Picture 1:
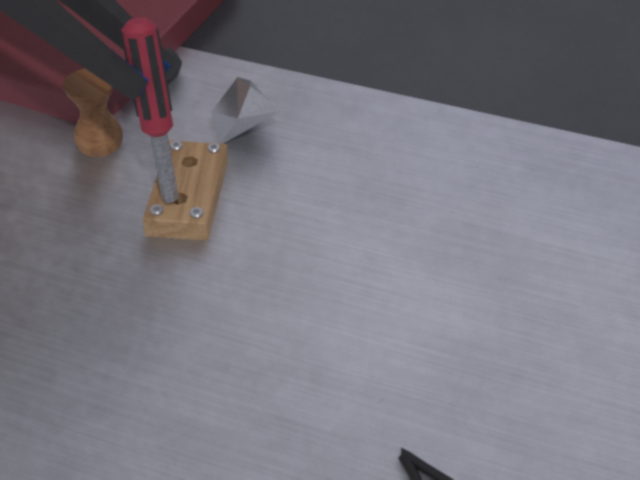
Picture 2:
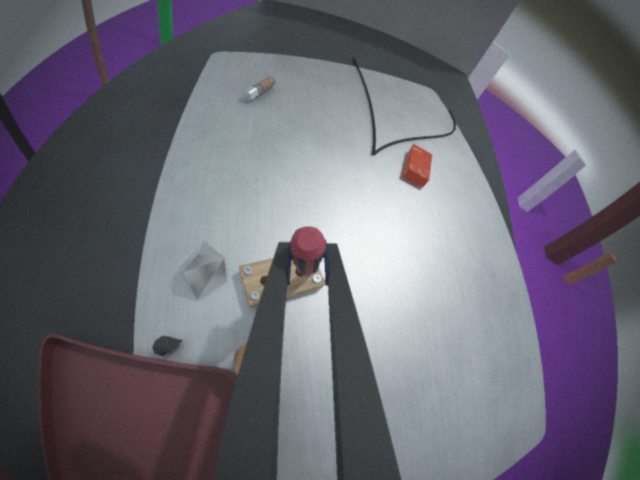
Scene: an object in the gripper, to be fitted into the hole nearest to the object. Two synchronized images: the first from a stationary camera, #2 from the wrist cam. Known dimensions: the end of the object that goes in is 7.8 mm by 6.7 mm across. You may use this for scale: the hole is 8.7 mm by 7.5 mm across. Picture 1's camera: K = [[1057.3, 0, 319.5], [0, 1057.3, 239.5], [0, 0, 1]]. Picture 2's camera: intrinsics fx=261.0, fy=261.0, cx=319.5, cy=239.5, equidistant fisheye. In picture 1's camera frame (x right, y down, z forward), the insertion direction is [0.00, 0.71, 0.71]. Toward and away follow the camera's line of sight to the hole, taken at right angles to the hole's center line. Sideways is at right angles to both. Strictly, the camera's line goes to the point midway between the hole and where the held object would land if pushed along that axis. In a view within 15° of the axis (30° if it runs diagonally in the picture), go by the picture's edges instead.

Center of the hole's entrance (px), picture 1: (179, 198)
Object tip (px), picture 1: (170, 199)
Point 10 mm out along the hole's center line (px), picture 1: (177, 182)
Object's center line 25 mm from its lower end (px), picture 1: (161, 150)
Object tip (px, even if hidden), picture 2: (307, 272)
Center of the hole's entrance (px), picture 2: (300, 271)
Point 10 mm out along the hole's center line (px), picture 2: (302, 266)
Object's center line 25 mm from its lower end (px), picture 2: (307, 266)
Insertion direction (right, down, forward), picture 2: [-0.23, 0.43, 0.87]
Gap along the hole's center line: 2.7 mm
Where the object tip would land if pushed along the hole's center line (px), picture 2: (306, 273)
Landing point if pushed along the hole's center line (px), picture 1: (171, 203)
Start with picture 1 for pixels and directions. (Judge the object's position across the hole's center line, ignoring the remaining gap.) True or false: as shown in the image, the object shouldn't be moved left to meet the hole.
True
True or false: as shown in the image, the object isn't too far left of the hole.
False
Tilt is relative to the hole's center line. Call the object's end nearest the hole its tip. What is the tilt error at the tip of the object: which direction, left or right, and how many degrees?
Right, 2°
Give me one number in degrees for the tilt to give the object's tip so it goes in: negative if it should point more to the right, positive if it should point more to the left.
+2°
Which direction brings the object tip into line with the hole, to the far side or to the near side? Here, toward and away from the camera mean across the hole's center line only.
Far side
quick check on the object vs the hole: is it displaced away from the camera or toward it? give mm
toward the camera, 2.9 mm
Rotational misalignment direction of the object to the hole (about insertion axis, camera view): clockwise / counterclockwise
clockwise
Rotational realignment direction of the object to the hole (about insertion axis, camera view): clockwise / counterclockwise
counterclockwise
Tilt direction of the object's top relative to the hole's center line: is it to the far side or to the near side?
Far side
